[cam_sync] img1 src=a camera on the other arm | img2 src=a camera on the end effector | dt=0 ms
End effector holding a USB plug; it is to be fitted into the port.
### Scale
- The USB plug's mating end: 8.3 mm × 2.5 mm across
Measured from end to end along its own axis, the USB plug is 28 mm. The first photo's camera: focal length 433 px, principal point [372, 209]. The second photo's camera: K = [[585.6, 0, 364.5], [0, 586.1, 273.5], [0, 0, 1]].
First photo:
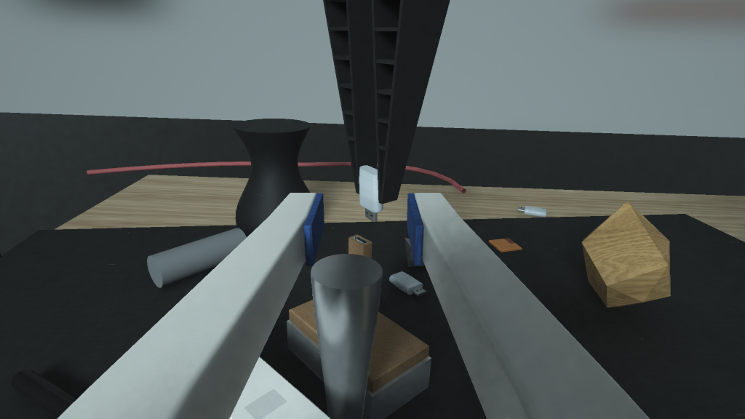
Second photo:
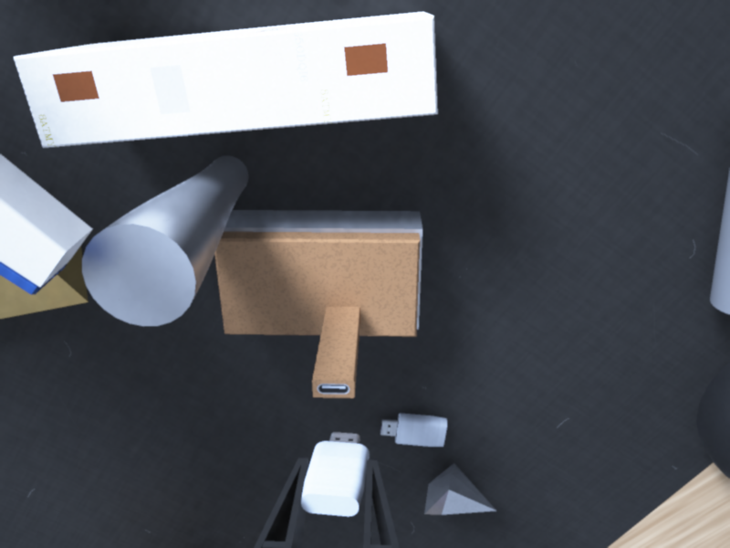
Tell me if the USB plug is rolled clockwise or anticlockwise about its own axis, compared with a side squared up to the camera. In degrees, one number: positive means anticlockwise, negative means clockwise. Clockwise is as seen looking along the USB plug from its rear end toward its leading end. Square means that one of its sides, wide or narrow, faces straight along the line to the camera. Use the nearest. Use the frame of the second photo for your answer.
11

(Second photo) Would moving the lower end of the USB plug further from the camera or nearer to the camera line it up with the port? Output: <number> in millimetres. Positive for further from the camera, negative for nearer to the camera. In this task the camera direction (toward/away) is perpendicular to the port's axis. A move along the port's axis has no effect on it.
-10

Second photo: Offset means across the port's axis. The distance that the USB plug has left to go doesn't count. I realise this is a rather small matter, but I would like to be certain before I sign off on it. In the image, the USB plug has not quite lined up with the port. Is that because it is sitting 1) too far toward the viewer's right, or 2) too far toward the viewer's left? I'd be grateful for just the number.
1

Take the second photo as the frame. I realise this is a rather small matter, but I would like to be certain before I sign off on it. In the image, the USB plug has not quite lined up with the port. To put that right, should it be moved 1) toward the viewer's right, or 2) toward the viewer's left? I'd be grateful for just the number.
2

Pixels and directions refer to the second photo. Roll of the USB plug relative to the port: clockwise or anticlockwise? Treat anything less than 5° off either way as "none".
none

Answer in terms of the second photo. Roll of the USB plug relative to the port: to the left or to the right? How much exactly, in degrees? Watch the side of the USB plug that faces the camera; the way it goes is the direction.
1° right

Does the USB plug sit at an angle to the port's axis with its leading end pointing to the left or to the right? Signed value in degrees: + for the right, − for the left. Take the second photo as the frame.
5

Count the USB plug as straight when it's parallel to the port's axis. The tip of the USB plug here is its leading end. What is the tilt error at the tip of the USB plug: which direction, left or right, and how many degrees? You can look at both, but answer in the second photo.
Right, 5°

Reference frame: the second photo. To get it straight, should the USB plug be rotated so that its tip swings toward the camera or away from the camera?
Toward the camera

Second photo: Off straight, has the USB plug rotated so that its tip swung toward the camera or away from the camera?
Away from the camera

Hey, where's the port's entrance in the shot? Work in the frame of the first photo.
[360, 240]

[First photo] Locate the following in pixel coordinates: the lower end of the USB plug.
[371, 218]

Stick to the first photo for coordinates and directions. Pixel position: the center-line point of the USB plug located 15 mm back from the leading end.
[371, 193]

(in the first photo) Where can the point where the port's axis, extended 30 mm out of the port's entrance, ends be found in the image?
[361, 184]

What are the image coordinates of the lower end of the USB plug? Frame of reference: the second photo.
[345, 436]

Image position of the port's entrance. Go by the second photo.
[333, 388]

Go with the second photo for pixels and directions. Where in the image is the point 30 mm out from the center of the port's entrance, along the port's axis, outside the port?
[323, 464]

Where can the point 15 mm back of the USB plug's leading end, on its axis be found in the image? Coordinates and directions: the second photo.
[337, 470]

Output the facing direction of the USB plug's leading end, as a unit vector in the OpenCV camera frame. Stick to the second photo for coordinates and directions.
[0.11, -0.32, 0.94]

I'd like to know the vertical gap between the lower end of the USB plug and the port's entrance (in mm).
8

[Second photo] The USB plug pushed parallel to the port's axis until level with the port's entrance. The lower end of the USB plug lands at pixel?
[347, 418]

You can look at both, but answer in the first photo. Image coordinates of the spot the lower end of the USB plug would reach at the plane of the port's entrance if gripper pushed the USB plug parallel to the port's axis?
[370, 232]

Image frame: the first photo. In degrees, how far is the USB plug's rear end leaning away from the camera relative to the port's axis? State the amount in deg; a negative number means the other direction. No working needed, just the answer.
-7

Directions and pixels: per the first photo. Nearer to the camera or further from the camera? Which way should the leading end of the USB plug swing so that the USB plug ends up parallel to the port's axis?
nearer

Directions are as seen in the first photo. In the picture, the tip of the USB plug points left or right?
right
